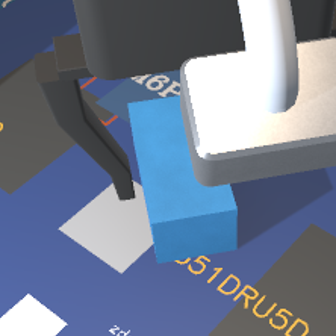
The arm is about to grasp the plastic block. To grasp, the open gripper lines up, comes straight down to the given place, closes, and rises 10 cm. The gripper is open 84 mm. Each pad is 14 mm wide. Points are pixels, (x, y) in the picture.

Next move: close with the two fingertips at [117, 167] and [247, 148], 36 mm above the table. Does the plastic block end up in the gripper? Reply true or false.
true
